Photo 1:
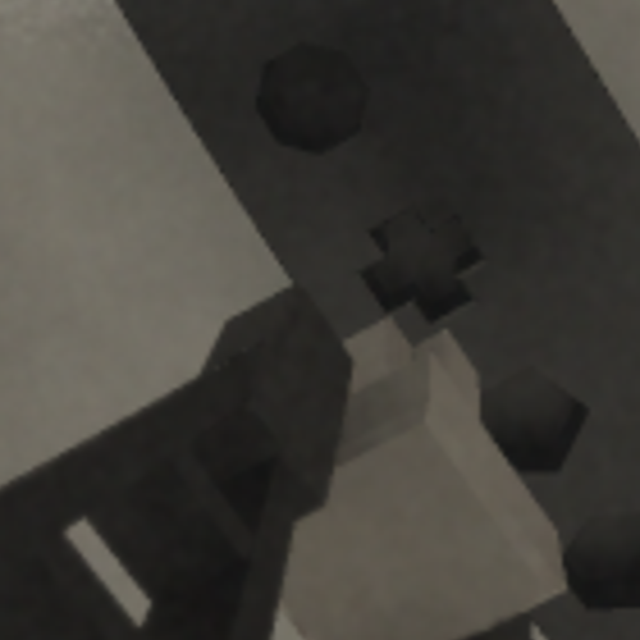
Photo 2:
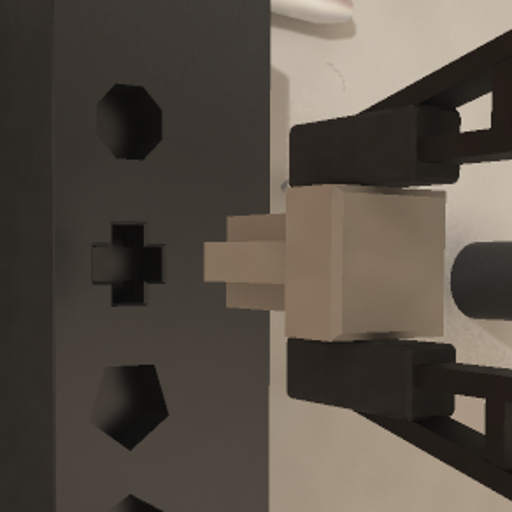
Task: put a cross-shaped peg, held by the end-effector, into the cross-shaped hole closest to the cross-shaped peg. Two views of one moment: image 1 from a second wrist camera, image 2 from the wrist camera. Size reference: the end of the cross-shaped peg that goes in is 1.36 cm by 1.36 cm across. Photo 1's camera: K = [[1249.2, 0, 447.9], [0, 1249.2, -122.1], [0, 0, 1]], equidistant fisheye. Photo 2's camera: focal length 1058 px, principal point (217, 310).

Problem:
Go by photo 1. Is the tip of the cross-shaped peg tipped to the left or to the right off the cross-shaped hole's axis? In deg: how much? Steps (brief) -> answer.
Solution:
Tip at (402, 381)
30 mm back along its center line: (389, 531)
If it were straight, that would be at (386, 526)
The difference has a component of 2.6 px to the right
At about 13.32 px/mm, that's 2.6 / 13.32 = 0.2 mm
Its rear end leans asin(0.2 / 30) = 0° that way
So: 0 degrees
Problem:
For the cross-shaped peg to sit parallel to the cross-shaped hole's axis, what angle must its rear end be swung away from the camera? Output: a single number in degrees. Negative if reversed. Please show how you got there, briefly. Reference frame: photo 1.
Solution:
If it were straight, the cross-shaped peg would be seen about 22° from end-on
It's seen about 23° from end-on
Its rear end leans 23 - 22 = 1° further from the camera, so its tip points nearer to the camera
So: -1
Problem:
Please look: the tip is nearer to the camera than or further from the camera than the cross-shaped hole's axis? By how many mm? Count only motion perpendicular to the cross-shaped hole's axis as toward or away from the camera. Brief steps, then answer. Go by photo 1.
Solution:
Photo 1: tip at (402, 381), cross-shaped hole at (420, 269)
Photo 2: tip at (238, 262), cross-shaped hole at (129, 263)
Let g be the gap along the axis, d the offset away from photo 1's camera, and s the offset to the right in photo 1
s ≈ -0.7 mm
In photo 1 it looks 11.4 mm out along the axis: 0.3 g + 0.96 d + 0.01 s = 11.4
In photo 2 it looks 16.6 mm out along the axis: 0.48 g - 0.55 d + 0.69 s = 16.6
Solving: g = 36.2 mm, d = 0.6 mm
So: Further, 0.6 mm
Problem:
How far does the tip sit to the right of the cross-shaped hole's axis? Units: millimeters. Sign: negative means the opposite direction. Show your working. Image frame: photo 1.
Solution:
Tip at (402, 381), cross-shaped hole at (420, 269)
Gap along the axis ≈ 36.5 mm
Pushed straight in, it lands at (414, 273)
Its miss has a component of 5.8 px to the left
Scale that way ≈ 7.97 px/mm
Offset = 5.8 / 7.97 = 0.7 mm
So: -0.7
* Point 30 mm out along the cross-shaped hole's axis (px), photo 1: (412, 353)
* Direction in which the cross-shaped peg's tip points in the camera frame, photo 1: [0.00, 0.00, 1.00]
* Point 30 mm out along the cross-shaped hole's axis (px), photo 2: (220, 262)
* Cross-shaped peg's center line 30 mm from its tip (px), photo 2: (369, 263)
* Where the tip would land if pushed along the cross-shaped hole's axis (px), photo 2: (125, 263)
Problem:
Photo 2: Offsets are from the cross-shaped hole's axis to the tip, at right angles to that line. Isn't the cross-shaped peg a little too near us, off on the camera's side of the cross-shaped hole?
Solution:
Yes
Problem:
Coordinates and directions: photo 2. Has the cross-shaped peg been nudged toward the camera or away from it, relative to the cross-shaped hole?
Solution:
Toward it
